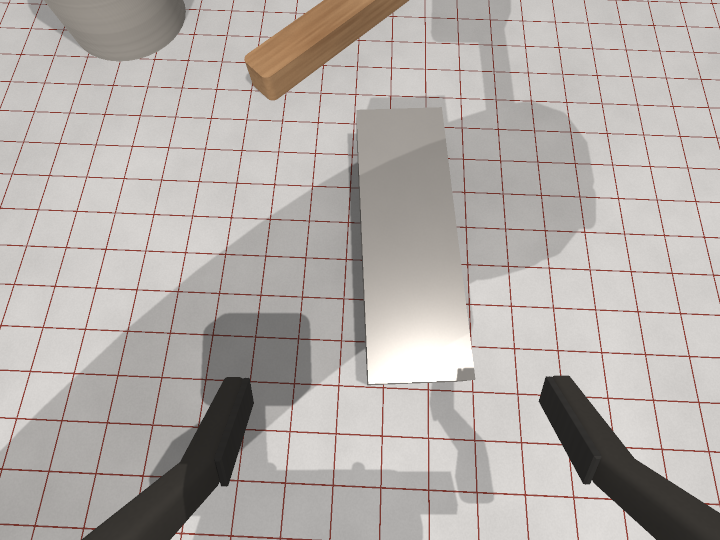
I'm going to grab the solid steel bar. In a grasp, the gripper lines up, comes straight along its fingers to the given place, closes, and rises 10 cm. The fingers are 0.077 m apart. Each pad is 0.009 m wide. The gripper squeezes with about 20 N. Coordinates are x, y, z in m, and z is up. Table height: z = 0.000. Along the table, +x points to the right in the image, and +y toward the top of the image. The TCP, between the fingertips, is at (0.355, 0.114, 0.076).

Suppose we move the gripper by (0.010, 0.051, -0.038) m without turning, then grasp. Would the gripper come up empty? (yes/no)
yes

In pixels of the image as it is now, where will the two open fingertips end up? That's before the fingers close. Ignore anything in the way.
(313, 257) and (506, 256)

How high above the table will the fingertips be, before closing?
0.037 m

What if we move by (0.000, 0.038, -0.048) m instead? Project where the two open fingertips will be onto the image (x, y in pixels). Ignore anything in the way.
(290, 295) and (477, 294)

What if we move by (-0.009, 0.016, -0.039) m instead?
(259, 347) and (466, 346)

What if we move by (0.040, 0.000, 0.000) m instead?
(401, 389) and (690, 388)

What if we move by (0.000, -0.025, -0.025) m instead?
(266, 476) and (517, 475)

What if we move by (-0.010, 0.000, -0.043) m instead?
(254, 391) and (462, 390)

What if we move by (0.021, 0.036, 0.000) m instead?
(334, 260) and (595, 259)

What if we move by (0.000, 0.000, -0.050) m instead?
(285, 391) and (484, 390)

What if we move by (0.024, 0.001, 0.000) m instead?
(341, 387) and (630, 385)
